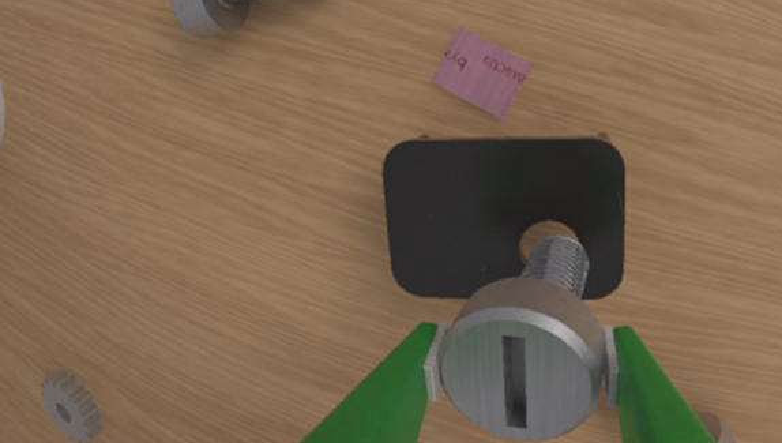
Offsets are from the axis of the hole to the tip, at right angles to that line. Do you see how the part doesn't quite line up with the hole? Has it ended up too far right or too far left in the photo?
It's ended up too far right.

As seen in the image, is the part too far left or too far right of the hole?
Too far right

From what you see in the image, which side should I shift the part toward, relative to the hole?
The left

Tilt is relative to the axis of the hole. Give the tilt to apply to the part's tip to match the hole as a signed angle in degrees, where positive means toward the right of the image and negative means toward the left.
-6.2°

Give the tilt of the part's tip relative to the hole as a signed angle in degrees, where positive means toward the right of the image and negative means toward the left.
+6.2°

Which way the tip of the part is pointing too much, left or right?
It points too much to the right.

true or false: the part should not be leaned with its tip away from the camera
false

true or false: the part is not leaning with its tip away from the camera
true

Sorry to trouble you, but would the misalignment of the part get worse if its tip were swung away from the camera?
No

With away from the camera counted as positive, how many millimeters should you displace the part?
-2.4 mm

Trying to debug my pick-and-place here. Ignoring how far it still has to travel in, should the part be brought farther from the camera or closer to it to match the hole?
Closer

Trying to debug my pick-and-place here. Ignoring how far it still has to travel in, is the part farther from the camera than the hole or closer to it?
Farther
